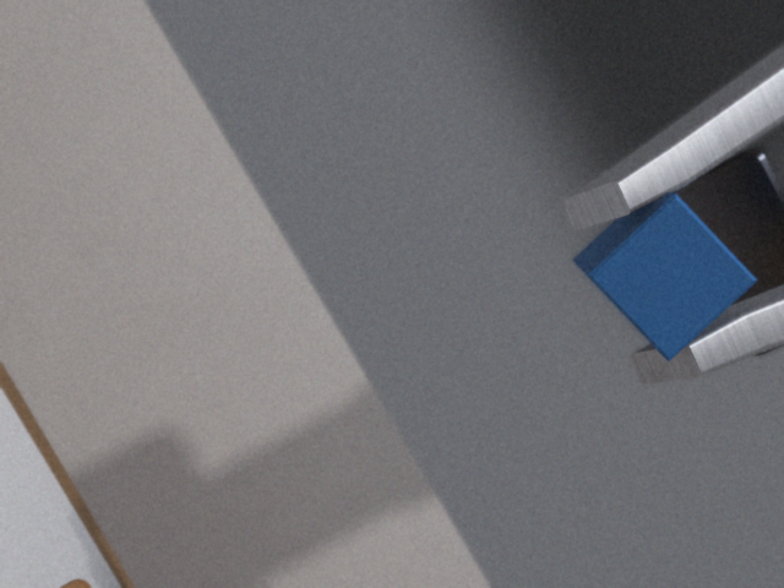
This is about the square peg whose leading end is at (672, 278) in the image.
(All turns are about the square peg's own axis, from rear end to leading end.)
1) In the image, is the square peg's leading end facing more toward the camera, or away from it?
Toward
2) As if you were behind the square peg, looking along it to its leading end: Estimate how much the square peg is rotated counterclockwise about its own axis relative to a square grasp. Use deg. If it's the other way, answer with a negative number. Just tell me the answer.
-19
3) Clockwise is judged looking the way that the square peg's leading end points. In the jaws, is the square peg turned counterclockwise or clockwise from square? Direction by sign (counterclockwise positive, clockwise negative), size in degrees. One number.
-19
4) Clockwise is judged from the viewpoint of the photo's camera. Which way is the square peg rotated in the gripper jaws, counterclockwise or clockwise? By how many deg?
Counterclockwise, 19°
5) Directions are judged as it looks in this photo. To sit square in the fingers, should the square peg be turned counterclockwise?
No
